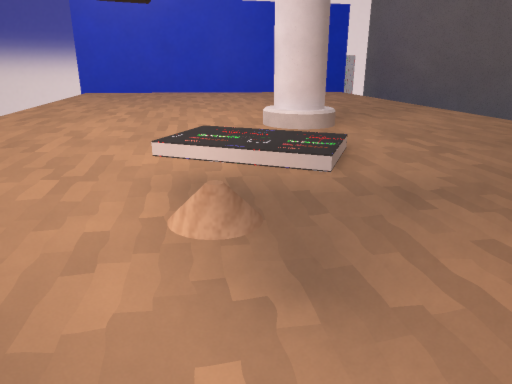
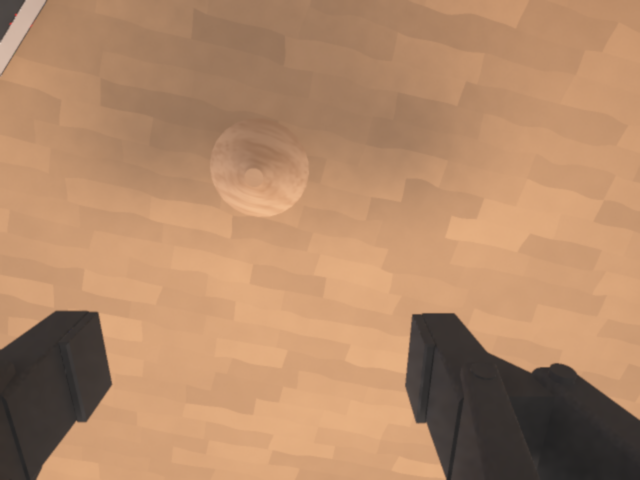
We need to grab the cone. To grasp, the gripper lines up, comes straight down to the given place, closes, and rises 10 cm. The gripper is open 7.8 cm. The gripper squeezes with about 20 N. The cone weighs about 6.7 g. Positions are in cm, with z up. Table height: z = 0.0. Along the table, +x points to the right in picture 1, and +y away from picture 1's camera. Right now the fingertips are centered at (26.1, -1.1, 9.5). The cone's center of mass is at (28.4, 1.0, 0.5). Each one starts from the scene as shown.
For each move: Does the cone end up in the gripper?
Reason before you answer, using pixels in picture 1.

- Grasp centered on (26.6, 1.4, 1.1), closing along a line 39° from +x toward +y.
Open fingertips: (92, 212) and (244, 180)
Their height above the table: 1.1 cm
Way in: clear.
The fingers overlap it by 0.7 cm from their tips.
They meet a corner or a slope.
That's too steep for friction to hold.
Answer: No.

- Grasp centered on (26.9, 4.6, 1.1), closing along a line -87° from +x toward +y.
Open fingertips: (201, 159) and (187, 199)
Their height above the table: 1.1 cm
Way in: a finger hits the cone at (209, 186).
Answer: No.
